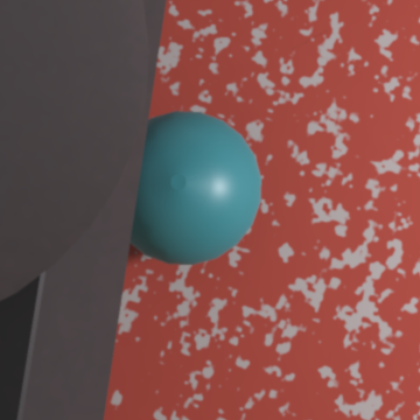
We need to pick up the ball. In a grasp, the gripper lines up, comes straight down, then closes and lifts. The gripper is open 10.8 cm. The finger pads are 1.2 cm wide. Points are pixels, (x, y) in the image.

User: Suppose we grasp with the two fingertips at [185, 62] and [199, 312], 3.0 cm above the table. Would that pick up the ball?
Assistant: Yes.
